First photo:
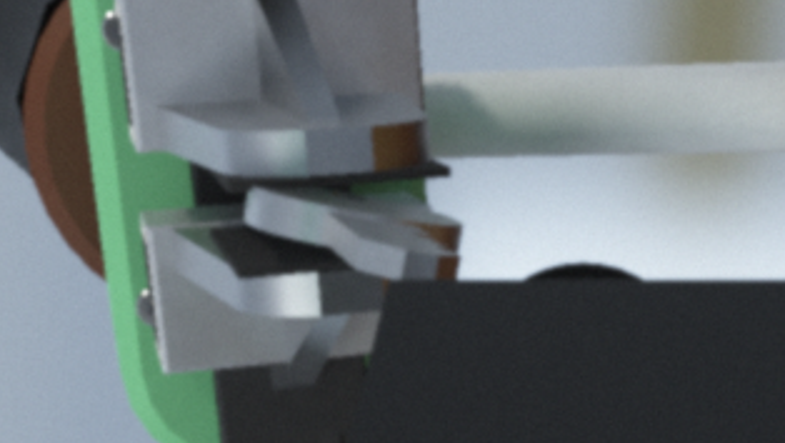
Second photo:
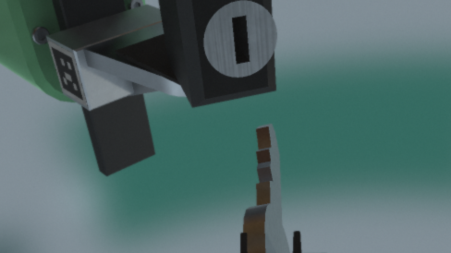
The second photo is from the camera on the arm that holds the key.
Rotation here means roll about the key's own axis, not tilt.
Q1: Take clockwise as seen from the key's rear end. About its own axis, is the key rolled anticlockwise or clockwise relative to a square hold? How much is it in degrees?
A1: anticlockwise, 14°
